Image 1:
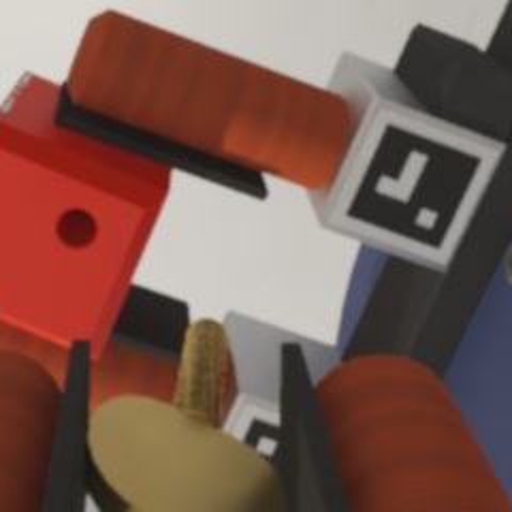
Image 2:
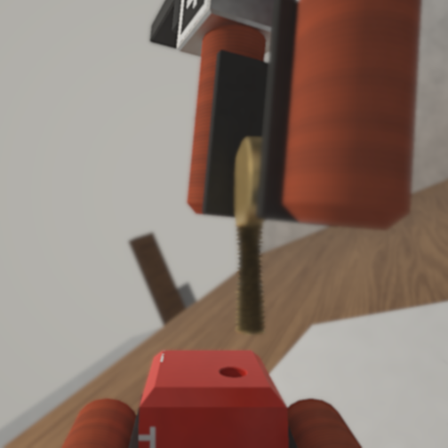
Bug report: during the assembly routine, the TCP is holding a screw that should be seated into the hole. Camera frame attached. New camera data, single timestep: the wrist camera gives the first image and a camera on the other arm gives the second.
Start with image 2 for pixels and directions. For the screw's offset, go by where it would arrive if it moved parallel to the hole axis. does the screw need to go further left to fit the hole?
yes
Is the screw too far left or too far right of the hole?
right
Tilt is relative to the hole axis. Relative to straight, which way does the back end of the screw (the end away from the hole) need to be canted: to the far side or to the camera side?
Camera side
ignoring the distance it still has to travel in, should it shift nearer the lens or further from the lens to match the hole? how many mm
further from the lens, 15.0 mm
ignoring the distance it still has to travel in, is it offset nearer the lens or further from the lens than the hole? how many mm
nearer the lens, 15.0 mm
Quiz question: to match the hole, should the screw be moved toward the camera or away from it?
Away from it
